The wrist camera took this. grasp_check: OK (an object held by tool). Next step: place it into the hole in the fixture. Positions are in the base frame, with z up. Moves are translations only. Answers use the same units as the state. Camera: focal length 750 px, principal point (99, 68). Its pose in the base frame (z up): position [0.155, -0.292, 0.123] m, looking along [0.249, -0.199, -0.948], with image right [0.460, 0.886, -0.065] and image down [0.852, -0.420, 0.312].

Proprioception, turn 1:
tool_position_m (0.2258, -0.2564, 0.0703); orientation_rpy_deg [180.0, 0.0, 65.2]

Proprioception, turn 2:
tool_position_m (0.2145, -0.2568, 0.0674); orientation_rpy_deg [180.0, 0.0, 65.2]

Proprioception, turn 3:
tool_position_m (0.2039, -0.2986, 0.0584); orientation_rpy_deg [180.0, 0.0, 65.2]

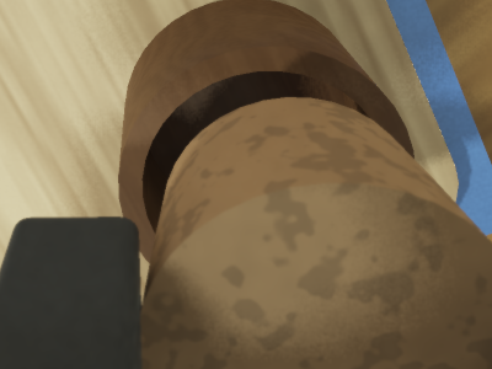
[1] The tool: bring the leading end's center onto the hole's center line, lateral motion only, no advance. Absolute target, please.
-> (0.2052, -0.3006, 0.0584)
